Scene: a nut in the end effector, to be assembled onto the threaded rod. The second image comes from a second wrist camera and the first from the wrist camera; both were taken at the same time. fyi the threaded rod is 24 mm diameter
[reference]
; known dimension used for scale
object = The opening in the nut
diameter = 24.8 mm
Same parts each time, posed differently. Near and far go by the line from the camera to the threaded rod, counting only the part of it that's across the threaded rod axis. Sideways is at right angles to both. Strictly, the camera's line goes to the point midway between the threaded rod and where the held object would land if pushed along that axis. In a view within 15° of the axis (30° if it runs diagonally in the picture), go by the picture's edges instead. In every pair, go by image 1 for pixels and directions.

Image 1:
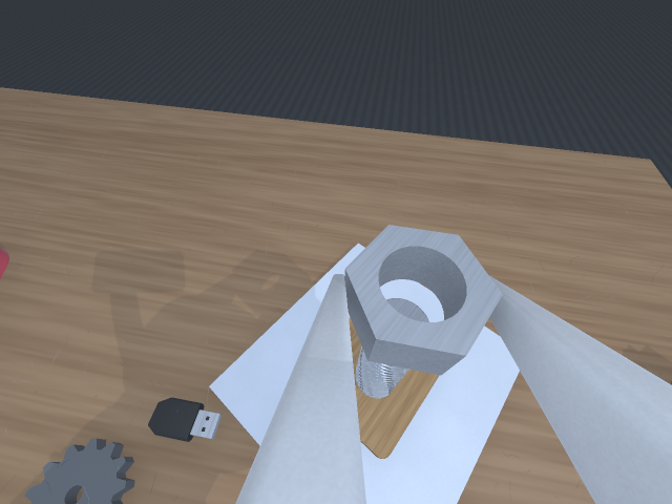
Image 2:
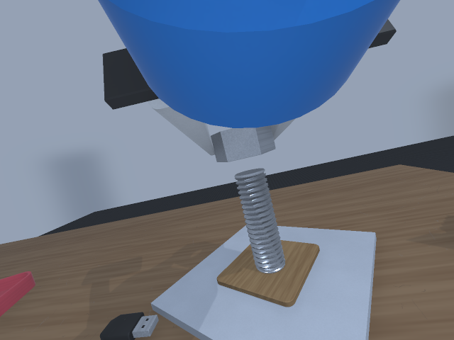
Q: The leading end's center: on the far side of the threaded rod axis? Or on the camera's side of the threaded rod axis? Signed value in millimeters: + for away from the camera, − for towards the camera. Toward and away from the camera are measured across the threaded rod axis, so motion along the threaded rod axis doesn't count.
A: 0
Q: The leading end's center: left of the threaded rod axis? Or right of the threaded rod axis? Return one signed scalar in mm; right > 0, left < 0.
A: 0
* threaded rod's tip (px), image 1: [400, 324]
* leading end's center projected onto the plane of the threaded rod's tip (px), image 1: [400, 325]
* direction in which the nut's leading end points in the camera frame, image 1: [-0.01, 0.57, 0.82]

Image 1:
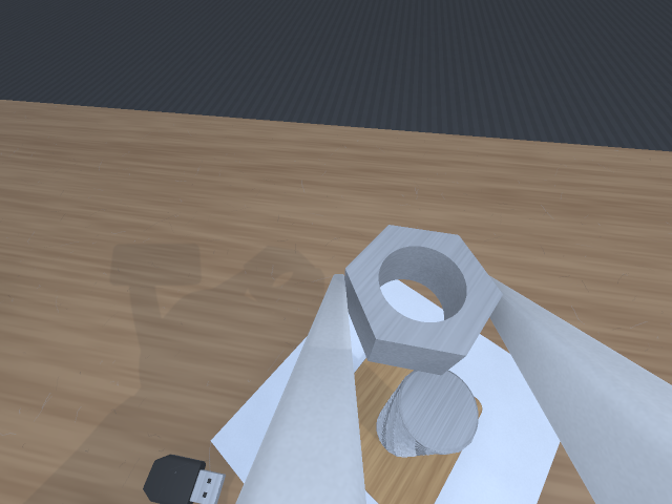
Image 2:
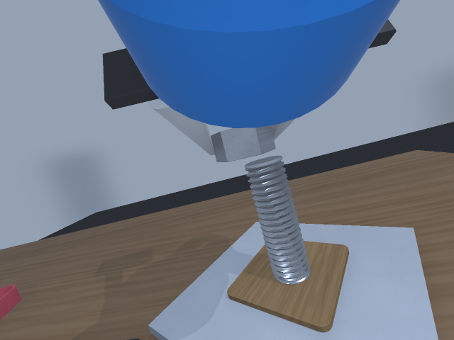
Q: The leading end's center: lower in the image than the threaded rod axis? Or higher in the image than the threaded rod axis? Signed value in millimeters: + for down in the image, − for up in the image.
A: -29
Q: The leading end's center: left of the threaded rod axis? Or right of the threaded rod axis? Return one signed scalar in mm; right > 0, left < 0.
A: -6
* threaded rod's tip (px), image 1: [438, 405]
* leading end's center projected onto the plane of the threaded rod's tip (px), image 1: [405, 314]
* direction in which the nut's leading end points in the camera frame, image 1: [-0.01, 0.57, 0.82]

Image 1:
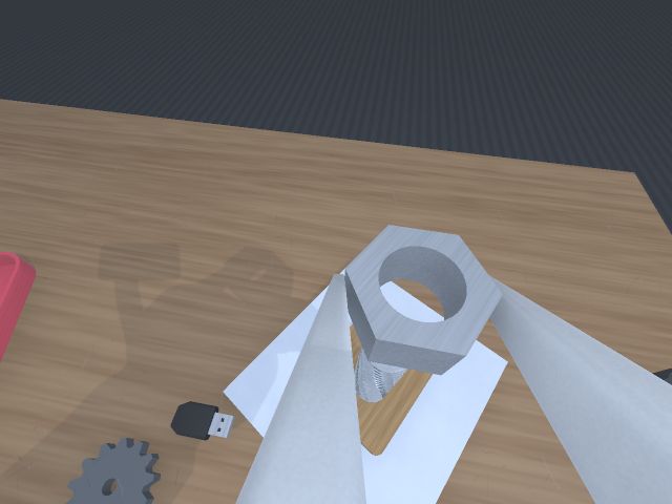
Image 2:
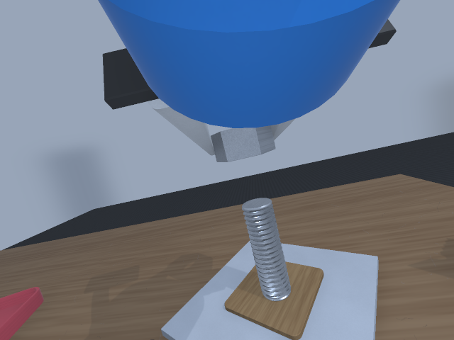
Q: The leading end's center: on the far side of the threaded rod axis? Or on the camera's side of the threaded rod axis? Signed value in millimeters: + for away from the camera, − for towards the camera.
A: 0
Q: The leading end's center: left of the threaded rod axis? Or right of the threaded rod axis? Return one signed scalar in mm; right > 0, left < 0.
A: 0
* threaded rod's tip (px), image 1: [389, 345]
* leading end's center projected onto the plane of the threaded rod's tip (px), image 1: [389, 345]
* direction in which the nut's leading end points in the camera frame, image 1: [-0.01, 0.57, 0.82]
